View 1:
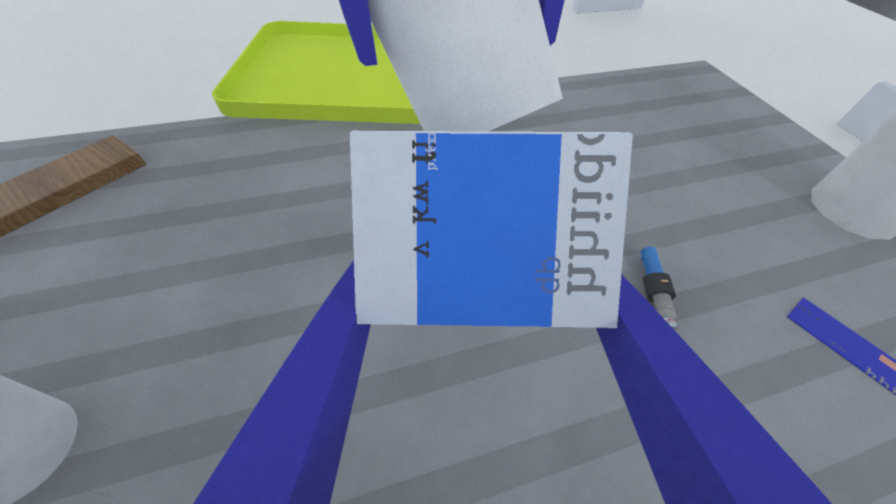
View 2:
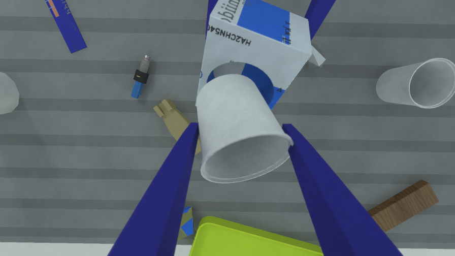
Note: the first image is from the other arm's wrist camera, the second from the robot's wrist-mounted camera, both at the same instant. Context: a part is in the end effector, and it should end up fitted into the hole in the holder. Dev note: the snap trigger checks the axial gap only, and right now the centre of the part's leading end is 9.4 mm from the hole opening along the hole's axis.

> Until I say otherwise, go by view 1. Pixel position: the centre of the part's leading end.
x=496, y=127
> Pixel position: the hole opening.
x=477, y=155
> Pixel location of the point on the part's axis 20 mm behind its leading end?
x=474, y=66
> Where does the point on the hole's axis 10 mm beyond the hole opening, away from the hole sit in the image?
x=477, y=124
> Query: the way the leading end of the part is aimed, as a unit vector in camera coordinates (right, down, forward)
[0.39, 0.88, 0.26]
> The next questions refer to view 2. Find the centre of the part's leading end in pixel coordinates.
x=227, y=100
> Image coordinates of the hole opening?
x=239, y=91
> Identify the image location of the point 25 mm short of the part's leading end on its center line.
x=236, y=127
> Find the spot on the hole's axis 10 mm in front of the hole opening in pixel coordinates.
x=237, y=101
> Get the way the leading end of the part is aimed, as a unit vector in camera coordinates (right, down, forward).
[-0.23, -0.78, 0.58]
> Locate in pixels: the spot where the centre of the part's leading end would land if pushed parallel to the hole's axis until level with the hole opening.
x=230, y=91
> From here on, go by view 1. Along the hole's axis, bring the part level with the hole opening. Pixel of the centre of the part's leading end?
x=495, y=156
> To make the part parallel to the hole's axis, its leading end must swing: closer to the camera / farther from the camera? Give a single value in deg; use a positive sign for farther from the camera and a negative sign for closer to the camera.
-10
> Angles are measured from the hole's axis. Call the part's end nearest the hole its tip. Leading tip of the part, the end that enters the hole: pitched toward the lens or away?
Away
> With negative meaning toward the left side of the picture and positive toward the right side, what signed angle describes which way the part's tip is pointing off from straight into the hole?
+23°
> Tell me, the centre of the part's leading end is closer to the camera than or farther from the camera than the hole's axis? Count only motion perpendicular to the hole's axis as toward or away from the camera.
farther
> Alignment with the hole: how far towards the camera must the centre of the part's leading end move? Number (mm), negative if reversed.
3.1
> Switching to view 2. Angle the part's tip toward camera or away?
toward
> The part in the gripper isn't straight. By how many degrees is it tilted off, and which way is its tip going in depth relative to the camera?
6°, tip away from the camera
